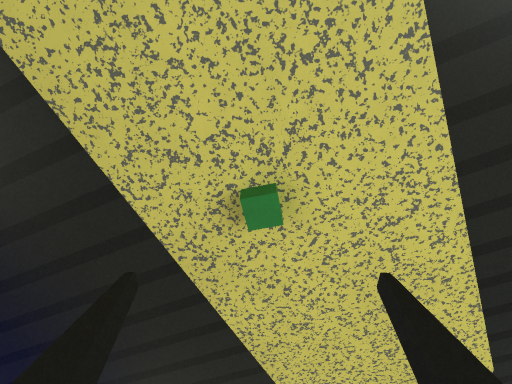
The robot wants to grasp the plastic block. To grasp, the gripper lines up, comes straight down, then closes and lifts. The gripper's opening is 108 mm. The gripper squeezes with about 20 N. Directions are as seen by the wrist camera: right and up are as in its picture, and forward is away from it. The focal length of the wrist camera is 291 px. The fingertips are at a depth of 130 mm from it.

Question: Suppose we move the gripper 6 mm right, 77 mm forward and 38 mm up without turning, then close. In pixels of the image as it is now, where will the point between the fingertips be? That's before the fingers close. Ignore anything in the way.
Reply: [265, 192]

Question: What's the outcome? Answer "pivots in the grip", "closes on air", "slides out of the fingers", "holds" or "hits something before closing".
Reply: holds
